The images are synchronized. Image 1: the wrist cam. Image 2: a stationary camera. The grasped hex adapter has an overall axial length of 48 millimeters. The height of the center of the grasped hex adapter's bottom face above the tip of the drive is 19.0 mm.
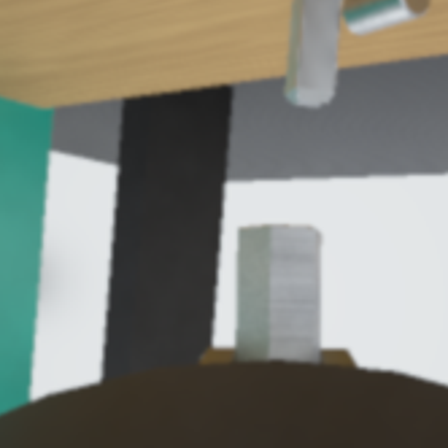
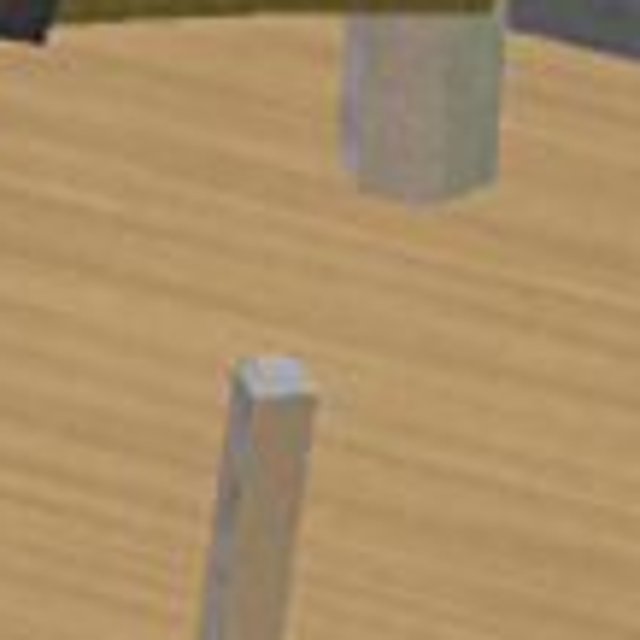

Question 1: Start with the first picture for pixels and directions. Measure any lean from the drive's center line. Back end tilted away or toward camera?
toward
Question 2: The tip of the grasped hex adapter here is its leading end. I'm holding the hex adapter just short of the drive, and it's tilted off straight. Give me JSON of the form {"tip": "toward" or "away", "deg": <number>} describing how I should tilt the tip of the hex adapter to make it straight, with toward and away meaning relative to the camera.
{"tip": "toward", "deg": 3}
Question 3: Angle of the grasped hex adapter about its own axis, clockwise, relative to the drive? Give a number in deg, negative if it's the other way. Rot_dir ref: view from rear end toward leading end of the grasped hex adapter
2
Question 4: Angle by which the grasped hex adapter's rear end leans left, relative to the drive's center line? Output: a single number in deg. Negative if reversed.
-4
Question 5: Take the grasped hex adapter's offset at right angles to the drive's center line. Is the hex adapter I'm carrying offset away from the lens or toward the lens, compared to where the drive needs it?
It's offset away from the lens.
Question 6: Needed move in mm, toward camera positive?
10 mm
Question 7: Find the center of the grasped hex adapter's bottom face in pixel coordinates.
(280, 229)
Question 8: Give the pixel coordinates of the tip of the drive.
(308, 103)
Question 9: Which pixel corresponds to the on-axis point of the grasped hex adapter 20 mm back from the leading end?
(278, 349)
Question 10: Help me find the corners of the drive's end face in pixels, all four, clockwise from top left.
(287, 104), (297, 97), (329, 102), (318, 109)
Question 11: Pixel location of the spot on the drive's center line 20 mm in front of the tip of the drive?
(298, 231)
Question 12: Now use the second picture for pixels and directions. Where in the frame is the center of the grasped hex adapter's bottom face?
(415, 172)
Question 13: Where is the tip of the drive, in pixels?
(278, 364)
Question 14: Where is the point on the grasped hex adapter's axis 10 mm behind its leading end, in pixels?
(421, 70)
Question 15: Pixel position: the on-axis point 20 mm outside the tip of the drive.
(306, 165)
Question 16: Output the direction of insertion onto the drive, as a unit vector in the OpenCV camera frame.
[-0.14, 0.94, 0.31]
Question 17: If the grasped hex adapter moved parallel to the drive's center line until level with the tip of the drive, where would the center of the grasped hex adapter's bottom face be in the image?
(387, 360)
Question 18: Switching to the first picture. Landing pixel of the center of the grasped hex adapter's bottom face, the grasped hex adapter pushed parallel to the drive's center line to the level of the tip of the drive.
(289, 116)
